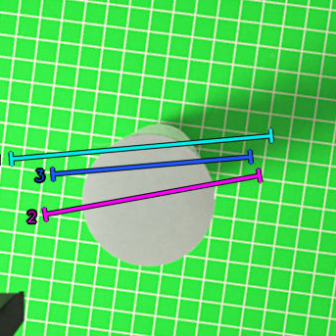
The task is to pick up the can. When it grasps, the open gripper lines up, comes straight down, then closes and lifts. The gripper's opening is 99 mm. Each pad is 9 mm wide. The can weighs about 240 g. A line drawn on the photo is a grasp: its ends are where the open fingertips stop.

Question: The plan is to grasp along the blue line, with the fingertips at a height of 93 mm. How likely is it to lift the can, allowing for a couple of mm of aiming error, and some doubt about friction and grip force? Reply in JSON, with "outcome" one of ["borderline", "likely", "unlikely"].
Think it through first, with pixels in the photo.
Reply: Open fingertips: (52, 174) and (250, 156)
Way in: clear.
The fingers overlap it by 41 mm from their tips.
Width at the pads: 51 mm
Once gripped, the pads press on it about 10° from head-on.
Weight: about 240 g
Center of mass: (155, 174), 9 mm horizontally from the middle of where it's gripped
The pads can hold that.
Answer: {"outcome": "likely"}
